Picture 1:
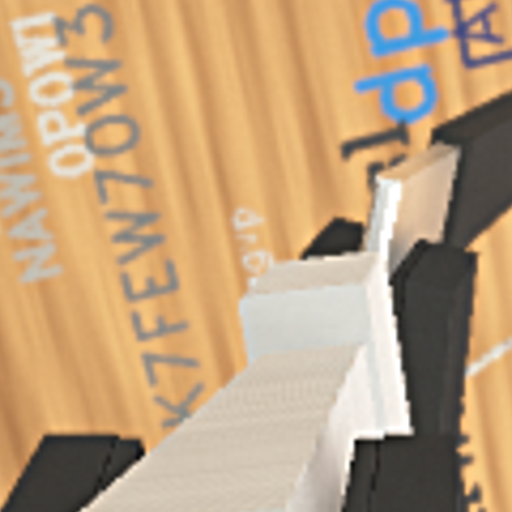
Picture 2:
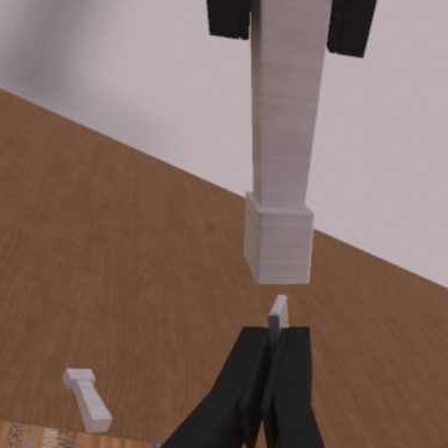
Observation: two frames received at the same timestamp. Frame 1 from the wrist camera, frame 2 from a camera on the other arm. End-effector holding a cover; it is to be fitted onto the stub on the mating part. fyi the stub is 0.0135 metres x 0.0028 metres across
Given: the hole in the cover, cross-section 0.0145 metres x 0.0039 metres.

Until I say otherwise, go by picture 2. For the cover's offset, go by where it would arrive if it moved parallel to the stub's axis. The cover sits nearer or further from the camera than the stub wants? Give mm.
Nearer, 10.6 mm.
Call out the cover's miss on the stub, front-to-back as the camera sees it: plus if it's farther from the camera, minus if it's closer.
-10.6 mm
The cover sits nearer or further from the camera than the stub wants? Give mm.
Nearer, 10.6 mm.
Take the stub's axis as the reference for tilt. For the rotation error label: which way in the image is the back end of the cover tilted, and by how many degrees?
Right, 7°
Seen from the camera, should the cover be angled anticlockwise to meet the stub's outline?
No
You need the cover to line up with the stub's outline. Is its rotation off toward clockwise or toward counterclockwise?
It's off toward counterclockwise.
